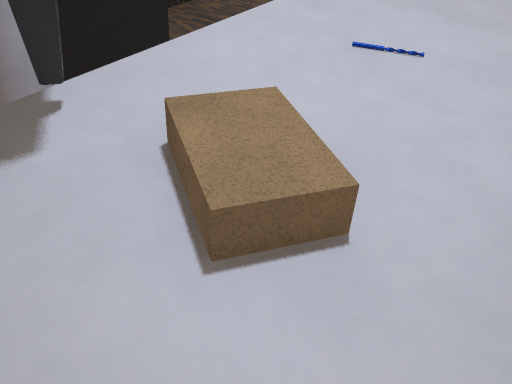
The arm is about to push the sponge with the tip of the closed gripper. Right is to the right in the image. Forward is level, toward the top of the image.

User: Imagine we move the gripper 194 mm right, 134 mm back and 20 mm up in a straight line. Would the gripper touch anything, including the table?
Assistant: Yes.
